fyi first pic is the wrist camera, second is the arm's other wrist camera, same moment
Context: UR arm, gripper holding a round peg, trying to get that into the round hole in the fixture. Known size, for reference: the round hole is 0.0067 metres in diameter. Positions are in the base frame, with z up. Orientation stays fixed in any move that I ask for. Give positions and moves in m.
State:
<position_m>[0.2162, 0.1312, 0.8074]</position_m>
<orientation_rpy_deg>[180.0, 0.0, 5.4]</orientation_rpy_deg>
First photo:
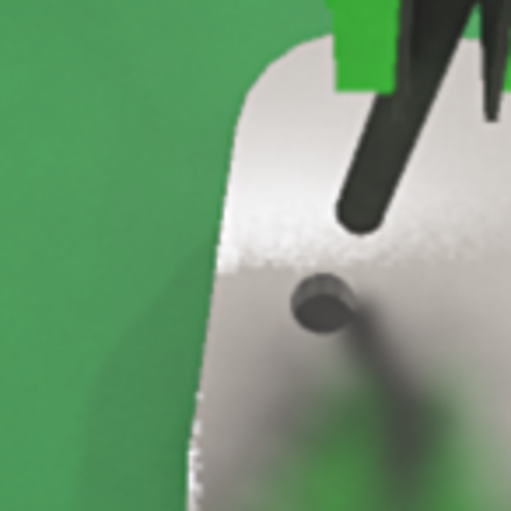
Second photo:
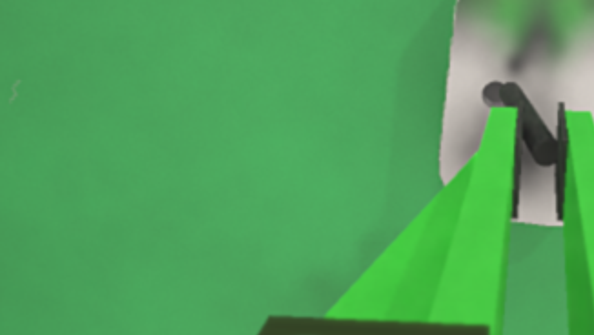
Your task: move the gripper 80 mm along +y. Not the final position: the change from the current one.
[0.0000, 0.0800, 0.0000]
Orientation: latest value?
[180.0, 0.0, 5.4]
